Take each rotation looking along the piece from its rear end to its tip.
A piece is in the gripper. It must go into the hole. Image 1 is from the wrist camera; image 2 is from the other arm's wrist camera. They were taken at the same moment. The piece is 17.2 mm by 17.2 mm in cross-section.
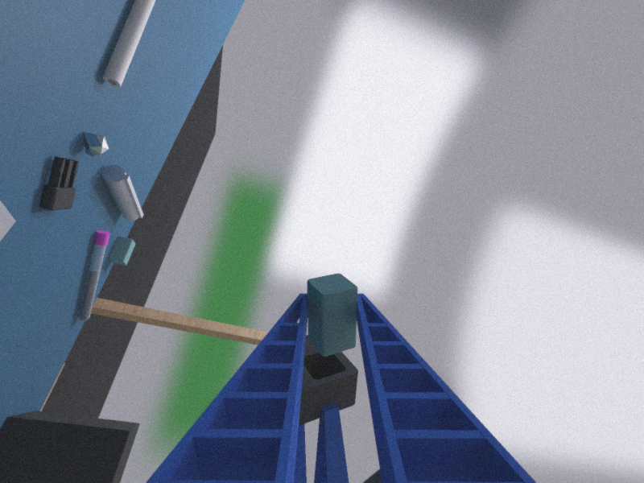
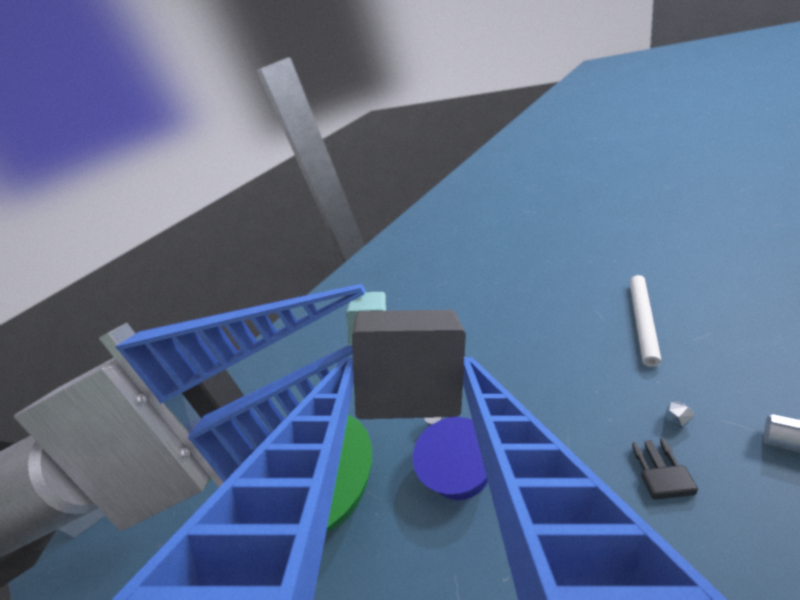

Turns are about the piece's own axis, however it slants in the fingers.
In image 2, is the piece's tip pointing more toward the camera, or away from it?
Toward
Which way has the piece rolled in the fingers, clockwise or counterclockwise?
Counterclockwise
